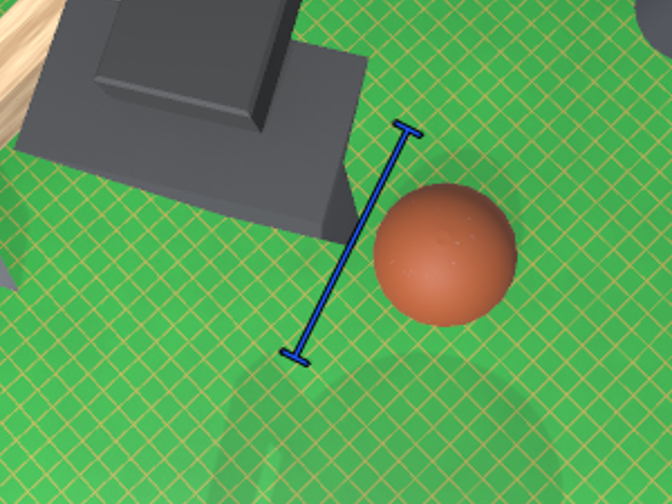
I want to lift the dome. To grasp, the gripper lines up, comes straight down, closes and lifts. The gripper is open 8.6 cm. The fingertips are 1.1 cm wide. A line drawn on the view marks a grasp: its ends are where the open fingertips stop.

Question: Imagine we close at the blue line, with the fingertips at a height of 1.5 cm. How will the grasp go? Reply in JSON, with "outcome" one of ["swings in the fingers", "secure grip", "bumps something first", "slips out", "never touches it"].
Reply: {"outcome": "never touches it"}
